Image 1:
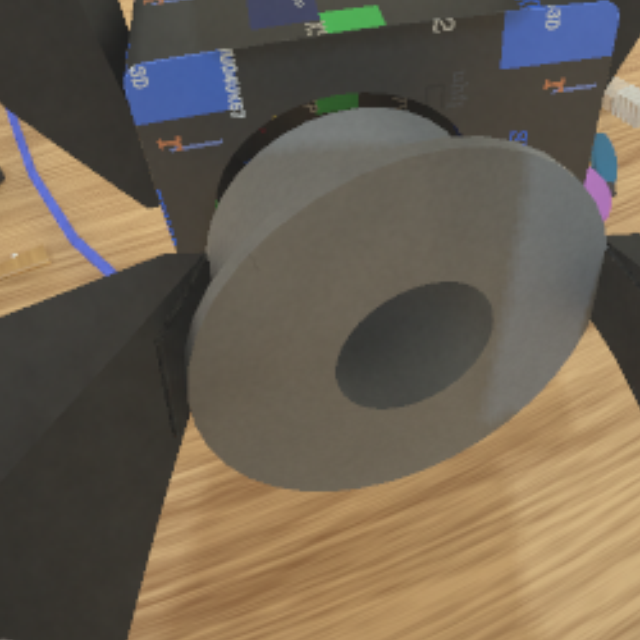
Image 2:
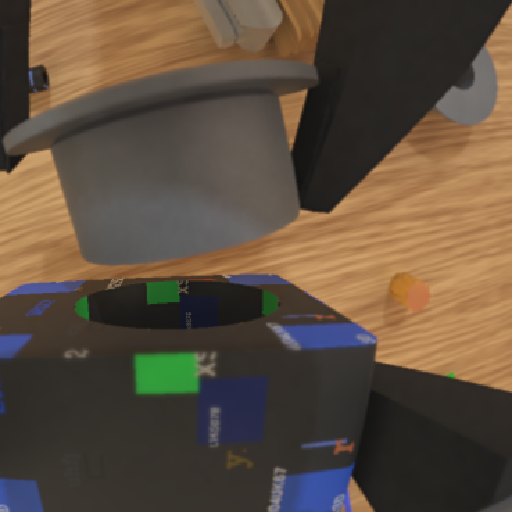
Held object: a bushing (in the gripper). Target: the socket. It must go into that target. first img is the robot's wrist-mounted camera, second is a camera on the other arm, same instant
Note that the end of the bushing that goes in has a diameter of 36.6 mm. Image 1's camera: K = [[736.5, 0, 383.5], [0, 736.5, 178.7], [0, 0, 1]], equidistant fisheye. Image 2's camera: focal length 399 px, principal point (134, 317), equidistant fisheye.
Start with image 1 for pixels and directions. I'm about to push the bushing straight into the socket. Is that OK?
No. Tilt the bushing's tail end 12° left and 7° away from the camera, pivoting on its leading end. Move the bushing 1 mm right and 8 mm away from the camera. Then slide it straight in.
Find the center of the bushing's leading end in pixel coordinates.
(347, 237)
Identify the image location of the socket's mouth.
(347, 200)
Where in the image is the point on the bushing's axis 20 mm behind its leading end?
(413, 343)
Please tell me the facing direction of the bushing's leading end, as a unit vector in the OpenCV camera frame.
[-0.39, -0.52, 0.76]
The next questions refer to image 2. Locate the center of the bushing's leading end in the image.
(189, 225)
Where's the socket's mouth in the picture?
(177, 299)
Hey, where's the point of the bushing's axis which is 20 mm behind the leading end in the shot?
(160, 107)
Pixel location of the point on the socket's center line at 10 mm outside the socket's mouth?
(175, 246)
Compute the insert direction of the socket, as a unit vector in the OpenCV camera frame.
[0.05, 0.96, 0.26]
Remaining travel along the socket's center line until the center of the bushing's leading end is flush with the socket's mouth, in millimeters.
14 mm
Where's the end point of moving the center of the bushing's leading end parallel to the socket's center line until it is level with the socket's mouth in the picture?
(191, 308)
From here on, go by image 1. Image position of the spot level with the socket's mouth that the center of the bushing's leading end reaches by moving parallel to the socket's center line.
(330, 164)
